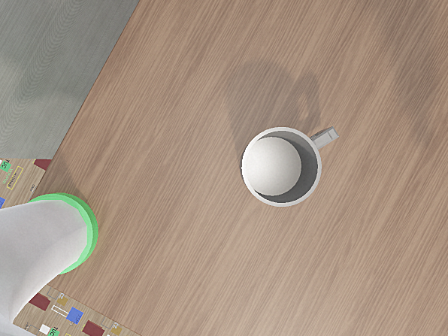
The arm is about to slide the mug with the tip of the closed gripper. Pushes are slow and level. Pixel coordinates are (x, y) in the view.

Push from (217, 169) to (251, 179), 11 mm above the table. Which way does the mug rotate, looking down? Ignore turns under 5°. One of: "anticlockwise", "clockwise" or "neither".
anticlockwise
